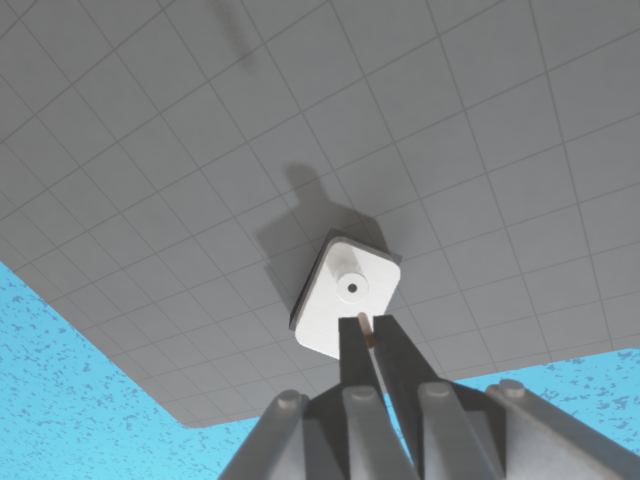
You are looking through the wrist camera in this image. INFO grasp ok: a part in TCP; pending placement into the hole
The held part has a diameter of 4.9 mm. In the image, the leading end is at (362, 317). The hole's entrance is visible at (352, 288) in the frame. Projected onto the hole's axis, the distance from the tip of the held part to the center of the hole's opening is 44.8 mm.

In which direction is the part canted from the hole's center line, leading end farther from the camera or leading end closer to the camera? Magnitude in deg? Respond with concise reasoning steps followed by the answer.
If it were straight, the part would be seen about 23° from end-on
It's seen about 12° from end-on
Its tail end leans 23 - 12 = 11° closer to the camera, so its leading end points farther from the camera
So: 11° farther
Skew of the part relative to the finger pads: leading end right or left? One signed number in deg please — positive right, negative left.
3
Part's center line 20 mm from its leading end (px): (364, 327)
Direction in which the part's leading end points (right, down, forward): [0.08, 0.01, 1.00]
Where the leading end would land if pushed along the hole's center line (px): (352, 287)
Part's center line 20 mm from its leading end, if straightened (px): (368, 336)
